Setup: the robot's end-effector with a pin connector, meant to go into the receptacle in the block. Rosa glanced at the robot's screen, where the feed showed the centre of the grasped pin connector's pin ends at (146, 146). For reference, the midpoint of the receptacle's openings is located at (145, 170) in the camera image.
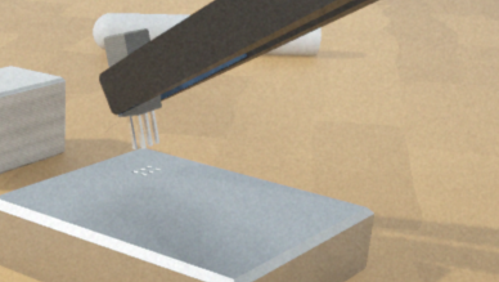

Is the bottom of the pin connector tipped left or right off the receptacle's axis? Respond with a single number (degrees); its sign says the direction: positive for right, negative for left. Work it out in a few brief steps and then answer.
Bottom at (146, 146)
20 mm back along its center line: (130, 57)
If it were straight, that would be at (150, 57)
The difference has a component of 20.5 px left
At about 4.53 px/mm, that's 20.5 / 4.53 = 4.5 mm
Its upper end leans asin(4.5 / 20) = 13° that way, so its bottom points right
=> 13

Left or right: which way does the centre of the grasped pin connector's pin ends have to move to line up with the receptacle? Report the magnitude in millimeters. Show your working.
Bottom at (146, 146), receptacle at (145, 170)
Gap along the axis ≈ 5.8 mm
Pushed straight in, it lands at (145, 170)
Its miss has a component of 0.1 px right
Scale that way ≈ 4.33 px/mm
Offset = 0.1 / 4.33 = 0.0 mm
=> 0.0 mm

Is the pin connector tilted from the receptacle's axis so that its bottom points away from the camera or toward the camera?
Toward

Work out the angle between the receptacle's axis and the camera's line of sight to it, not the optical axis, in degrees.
72°

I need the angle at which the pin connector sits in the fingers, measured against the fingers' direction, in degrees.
74°

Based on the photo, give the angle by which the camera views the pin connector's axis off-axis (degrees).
82°

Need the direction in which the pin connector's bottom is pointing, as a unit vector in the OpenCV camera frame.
[0.19, 0.94, 0.30]

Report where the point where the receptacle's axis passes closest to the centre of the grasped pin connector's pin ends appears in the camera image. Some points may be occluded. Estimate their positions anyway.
(146, 146)
